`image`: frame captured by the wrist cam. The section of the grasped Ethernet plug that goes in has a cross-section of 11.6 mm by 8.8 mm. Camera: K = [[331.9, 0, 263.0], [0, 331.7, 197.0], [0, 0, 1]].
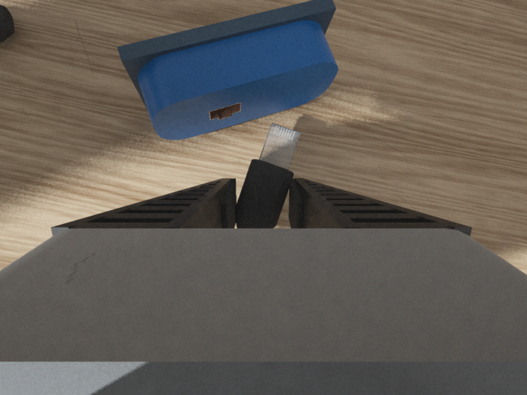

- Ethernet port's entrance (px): (225, 111)
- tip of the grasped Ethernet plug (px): (285, 129)
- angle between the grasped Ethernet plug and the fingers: 75°
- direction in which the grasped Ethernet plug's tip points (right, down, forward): [0.32, -0.95, -0.01]
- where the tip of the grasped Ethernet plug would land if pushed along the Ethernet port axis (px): (273, 97)
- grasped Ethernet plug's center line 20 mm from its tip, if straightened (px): (304, 176)
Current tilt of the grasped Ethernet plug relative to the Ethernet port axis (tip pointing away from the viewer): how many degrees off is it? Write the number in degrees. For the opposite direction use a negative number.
-6
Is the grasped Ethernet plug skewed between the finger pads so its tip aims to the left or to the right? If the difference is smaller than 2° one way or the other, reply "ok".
right
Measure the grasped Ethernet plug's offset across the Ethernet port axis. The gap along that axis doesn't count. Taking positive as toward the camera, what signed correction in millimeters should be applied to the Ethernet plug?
+4.4 mm
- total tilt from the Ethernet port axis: 40°
